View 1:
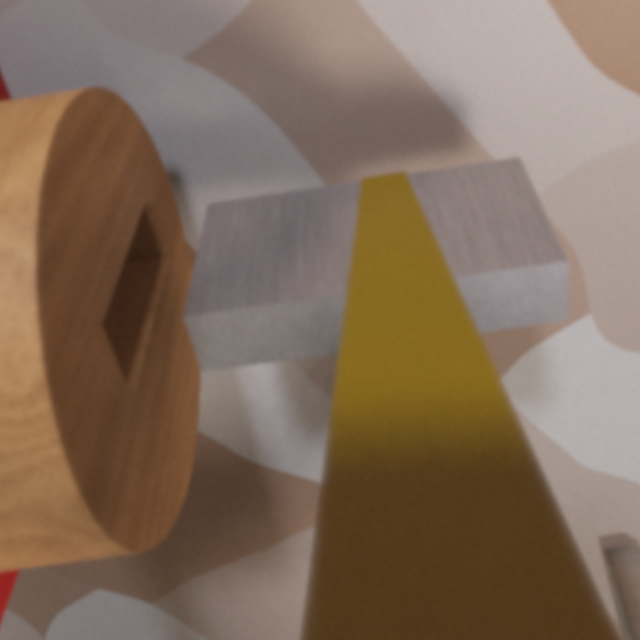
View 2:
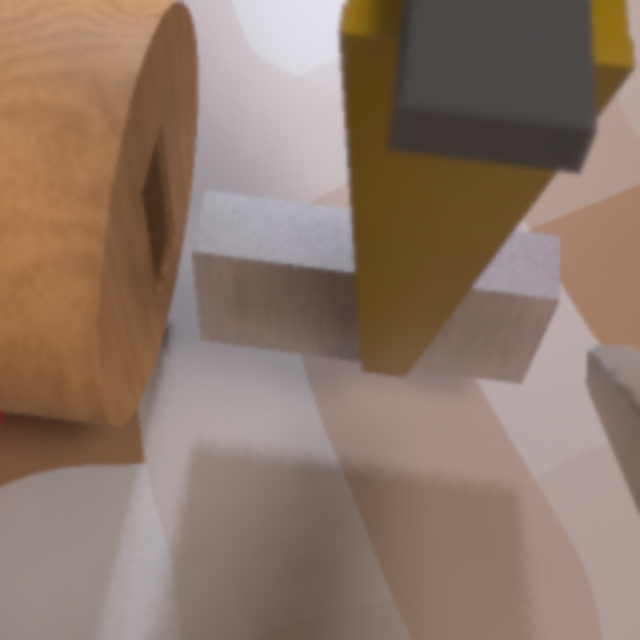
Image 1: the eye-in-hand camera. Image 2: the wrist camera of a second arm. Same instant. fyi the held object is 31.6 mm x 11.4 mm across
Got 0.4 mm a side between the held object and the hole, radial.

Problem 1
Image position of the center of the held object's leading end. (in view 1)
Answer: [205, 281]

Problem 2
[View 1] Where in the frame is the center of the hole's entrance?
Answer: [140, 286]

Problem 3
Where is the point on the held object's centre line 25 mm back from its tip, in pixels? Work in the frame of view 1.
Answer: [350, 259]

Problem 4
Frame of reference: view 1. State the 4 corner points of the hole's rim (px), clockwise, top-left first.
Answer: [148, 200], [167, 257], [131, 389], [105, 325]

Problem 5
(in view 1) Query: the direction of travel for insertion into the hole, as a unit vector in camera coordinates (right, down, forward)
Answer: [-0.99, 0.15, 0.04]

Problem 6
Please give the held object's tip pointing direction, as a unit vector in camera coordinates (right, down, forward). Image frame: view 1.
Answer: [-0.99, 0.15, 0.04]

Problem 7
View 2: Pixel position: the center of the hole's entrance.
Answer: [160, 213]

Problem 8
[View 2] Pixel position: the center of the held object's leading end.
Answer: [202, 269]

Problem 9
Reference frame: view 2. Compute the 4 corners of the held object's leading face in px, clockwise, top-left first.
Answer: [205, 190], [212, 284], [200, 340], [191, 251]

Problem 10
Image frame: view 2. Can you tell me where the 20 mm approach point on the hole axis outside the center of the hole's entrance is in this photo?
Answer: [276, 229]

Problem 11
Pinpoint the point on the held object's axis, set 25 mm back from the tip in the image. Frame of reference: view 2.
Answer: [348, 288]

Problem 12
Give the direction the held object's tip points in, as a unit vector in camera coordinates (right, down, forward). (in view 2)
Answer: [-0.99, -0.12, 0.05]

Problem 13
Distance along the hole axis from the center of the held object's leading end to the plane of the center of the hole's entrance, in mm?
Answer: 8 mm

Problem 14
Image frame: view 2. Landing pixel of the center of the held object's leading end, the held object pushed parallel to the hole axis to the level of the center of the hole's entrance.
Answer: [155, 262]

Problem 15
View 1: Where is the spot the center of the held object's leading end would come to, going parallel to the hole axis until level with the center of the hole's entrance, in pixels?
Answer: [157, 288]

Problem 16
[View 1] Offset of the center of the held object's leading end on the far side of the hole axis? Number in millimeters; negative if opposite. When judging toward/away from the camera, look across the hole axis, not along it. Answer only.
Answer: 9

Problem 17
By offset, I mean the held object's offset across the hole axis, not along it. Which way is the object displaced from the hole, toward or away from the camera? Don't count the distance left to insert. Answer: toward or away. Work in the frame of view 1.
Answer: away

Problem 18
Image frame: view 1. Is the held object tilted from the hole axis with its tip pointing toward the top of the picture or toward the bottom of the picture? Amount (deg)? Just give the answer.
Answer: 0.0°
